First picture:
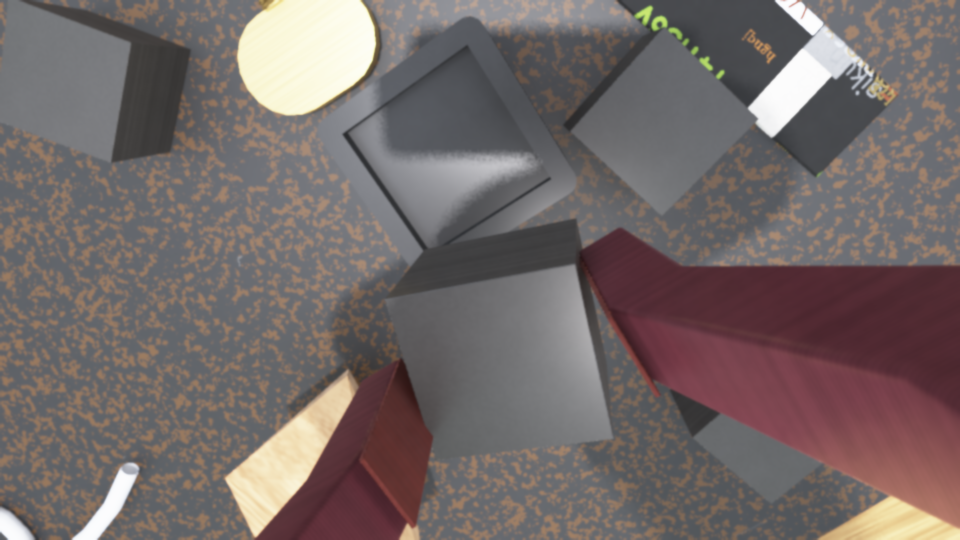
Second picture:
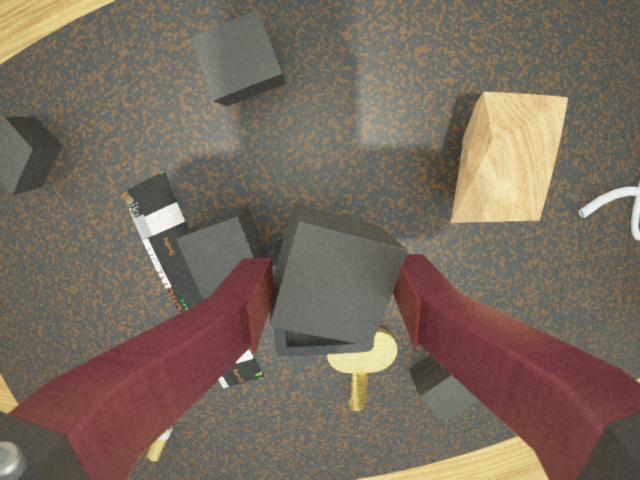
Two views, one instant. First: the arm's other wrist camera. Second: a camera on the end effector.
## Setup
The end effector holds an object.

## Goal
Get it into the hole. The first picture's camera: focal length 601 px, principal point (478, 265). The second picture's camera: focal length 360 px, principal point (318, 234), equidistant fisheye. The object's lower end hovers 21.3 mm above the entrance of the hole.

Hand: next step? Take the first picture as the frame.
Swing the object's rear end 4.6° right and 2.6° up in the image, pivoting on its leading end. Roll it 19.4° counterclockwise, as seen from its rear end. Move the object 1.65 cm left and 2.74 cm up in the image. Then push it straight in.
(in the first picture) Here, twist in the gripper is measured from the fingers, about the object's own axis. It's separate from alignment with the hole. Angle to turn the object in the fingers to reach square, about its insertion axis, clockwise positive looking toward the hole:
-18.7°
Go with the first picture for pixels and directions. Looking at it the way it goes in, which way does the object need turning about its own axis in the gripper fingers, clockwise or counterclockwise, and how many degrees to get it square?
18.7° counterclockwise
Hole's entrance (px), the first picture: (446, 156)
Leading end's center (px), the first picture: (516, 305)
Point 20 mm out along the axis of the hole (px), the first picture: (433, 167)
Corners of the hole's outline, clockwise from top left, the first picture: (341, 134), (467, 44), (551, 179), (427, 257)
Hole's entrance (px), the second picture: (323, 312)
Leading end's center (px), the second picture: (325, 257)
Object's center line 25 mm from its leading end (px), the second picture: (337, 286)
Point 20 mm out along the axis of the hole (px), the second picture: (325, 336)
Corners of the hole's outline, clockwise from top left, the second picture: (279, 277), (363, 272), (363, 343), (286, 347)
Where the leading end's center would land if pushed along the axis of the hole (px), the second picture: (323, 239)
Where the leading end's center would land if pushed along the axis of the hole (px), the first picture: (517, 274)
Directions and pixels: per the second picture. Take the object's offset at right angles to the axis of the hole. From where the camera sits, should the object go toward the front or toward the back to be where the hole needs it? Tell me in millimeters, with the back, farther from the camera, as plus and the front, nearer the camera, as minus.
+31.9 mm
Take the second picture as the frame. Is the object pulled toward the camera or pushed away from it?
pulled
